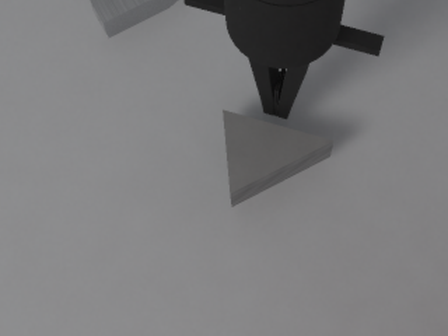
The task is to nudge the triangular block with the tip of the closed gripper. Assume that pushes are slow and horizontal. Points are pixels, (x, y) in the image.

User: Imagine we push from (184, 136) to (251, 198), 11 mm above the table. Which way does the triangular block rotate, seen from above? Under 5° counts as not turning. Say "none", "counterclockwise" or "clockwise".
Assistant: counterclockwise
